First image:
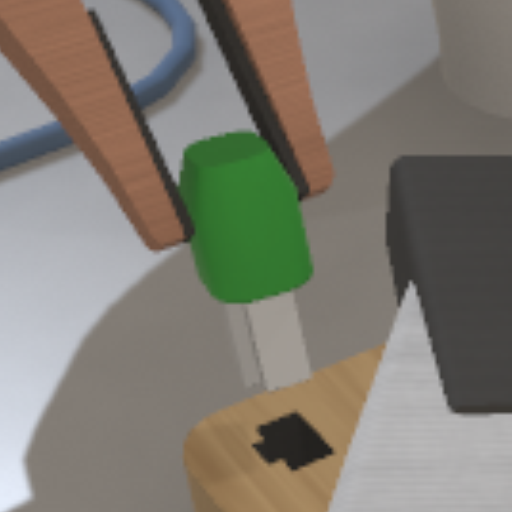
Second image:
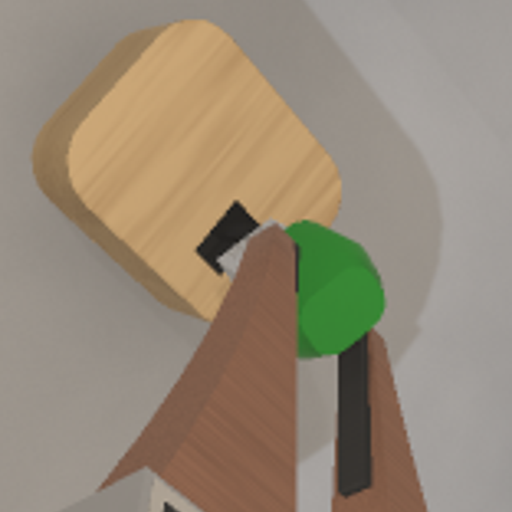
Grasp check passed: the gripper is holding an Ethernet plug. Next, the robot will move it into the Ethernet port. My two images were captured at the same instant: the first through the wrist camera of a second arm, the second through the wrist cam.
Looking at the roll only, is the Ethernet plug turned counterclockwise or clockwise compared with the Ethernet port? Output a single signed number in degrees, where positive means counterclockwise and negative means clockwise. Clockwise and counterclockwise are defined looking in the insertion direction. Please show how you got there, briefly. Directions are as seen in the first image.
Across its tip, its midline runs from (249, 380) to (307, 362)
Matched to the Ethernet port, that would run from (251, 382) to (305, 360)
So it's rolled about 9° clockwise
Answer: -9
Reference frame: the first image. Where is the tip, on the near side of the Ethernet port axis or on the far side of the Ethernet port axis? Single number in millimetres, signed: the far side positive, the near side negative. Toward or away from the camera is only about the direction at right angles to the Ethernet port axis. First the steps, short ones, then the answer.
The first image: tip at (278, 371), Ethernet port at (294, 440)
The second image: tip at (253, 253), Ethernet port at (228, 238)
Let g be the gap along the axis, d the offset away from the first image's camera, and s the offset to the right in the first image
s ≈ -0.8 mm
In the first image it looks 10.2 mm out along the axis: 0.78 g + 0.63 d = 10.2
In the second image it looks 4.6 mm out along the axis: 0.49 g - 0.71 d - 0.5 s = 4.6
Solving: g = 11.5 mm, d = 2.0 mm
Answer: 2.0
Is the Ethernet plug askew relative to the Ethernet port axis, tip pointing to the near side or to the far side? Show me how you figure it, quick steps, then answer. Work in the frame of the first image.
Tip at (278, 371)
30 mm back along its center line: (231, 174)
If it were straight, that would be at (249, 188)
The difference has a component of 20.4 px to the far side
At about 3.77 px/mm, that's 20.4 / 3.77 = 5.4 mm
Its rear end leans asin(5.4 / 30) = 10° that way, so its tip points to the near side
Answer: Near side
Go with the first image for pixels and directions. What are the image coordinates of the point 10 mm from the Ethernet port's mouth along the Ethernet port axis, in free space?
(286, 386)
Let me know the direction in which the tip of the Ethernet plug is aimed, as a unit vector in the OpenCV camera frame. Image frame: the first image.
[0.14, 0.85, 0.51]
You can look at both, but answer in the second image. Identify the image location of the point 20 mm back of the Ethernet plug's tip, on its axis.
(302, 285)
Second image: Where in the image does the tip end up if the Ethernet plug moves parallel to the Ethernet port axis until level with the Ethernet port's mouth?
(221, 246)
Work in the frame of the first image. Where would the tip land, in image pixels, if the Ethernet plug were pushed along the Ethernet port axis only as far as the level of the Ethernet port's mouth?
(288, 432)
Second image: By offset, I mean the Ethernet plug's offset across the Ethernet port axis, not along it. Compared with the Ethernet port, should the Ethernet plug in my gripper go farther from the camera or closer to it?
It should go farther from the camera.
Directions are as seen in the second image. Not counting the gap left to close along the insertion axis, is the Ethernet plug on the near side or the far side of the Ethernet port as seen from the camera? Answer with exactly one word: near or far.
near
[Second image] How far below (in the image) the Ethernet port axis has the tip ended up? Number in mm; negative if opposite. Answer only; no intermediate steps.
1.8
